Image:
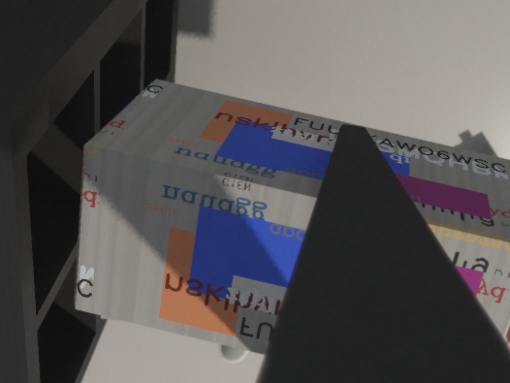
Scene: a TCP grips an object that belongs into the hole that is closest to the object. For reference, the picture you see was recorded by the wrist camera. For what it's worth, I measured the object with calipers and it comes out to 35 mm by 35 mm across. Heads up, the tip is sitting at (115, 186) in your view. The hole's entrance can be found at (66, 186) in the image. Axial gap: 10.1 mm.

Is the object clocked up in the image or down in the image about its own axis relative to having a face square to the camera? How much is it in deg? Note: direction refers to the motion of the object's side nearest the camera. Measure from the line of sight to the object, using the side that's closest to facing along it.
Down, 32°
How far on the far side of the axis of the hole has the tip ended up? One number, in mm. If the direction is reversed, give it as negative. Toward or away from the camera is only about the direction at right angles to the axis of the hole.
-1.7
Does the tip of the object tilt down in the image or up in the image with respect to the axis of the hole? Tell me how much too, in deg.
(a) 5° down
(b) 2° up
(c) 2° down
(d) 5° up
d
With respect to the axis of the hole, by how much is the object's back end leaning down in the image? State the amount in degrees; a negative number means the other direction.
+5
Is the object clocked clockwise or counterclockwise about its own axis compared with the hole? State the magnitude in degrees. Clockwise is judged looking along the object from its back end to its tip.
Clockwise, 5°
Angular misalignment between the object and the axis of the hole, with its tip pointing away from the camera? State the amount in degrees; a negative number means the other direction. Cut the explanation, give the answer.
+4
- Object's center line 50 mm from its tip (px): (357, 242)
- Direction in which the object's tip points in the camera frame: [-0.97, -0.22, 0.04]
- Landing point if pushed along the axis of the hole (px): (65, 179)
